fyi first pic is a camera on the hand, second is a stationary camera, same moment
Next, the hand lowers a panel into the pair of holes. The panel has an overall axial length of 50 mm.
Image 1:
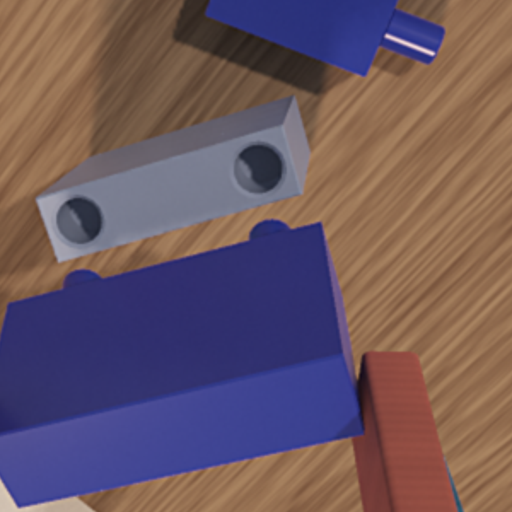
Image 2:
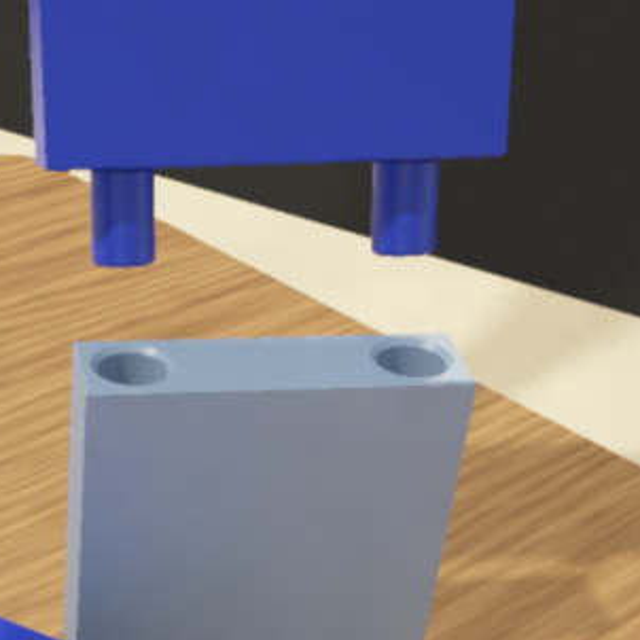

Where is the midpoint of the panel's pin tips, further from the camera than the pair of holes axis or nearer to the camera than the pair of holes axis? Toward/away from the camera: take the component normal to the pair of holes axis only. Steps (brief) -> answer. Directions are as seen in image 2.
Image 2: leading end at [264, 259], pair of holes at [273, 360]
Image 1: leading end at [175, 261], pair of holes at [165, 196]
Let g be the gap along the axis, d the offset away from image 2's camera, and s the offset to the right in image 2
s ≈ -2.8 mm
In image 2 it looks 13.2 mm out along the axis: 0.89 g + 0.46 d = 13.2
In image 1 it looks 9.2 mm across the axis (right is positive): 0.64 d - 0.77 s = 9.2
Solving: g = 9.1 mm, d = 11.0 mm
=> Further
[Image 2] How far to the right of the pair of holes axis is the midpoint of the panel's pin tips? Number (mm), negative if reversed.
-2.8
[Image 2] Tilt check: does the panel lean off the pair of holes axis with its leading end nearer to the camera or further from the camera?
Nearer
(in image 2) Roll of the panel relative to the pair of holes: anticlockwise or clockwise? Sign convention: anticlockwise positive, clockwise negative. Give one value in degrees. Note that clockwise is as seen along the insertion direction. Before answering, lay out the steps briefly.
Across its leading end, its midline runs from [93, 266] to [432, 253]
Matched to the pair of holes, that would run from [93, 266] to [431, 252]
So it's rolled about 1° clockwise
=> -1
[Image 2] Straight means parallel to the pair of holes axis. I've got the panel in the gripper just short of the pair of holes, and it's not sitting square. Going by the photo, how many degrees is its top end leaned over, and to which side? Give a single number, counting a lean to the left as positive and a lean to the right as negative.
6°
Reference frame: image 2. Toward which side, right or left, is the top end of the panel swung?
left
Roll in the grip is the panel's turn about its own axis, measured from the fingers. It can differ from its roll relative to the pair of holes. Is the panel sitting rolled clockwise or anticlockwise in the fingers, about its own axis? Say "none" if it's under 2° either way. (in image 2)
Anticlockwise
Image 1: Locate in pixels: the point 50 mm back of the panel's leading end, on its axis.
[169, 437]
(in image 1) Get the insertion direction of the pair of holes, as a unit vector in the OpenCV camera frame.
[0.16, -0.35, 0.92]
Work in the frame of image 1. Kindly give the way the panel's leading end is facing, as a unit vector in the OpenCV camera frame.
[0.02, -0.63, 0.77]
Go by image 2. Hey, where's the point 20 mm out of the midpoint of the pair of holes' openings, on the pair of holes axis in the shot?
[290, 217]
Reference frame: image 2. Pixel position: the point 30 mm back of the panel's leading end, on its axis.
[266, 19]
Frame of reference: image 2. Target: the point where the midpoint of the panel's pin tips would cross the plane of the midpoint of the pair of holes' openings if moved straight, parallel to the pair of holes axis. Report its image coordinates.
[257, 322]
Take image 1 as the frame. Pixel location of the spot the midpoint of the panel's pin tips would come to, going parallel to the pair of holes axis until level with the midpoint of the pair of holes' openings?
[182, 249]
